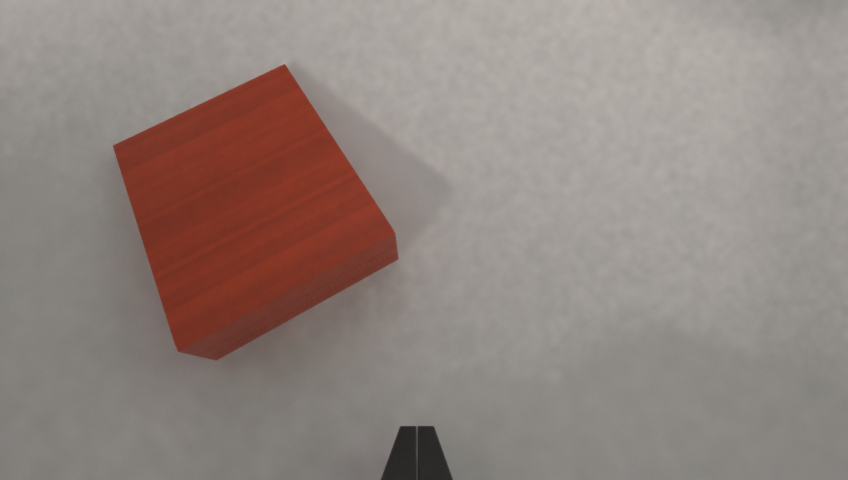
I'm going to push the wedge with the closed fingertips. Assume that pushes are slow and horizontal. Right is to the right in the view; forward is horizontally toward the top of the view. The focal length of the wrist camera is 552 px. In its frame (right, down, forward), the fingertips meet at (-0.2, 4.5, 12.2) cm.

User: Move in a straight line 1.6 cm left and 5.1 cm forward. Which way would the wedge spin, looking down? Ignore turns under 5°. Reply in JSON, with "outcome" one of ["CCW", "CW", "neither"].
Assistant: {"outcome": "CCW"}
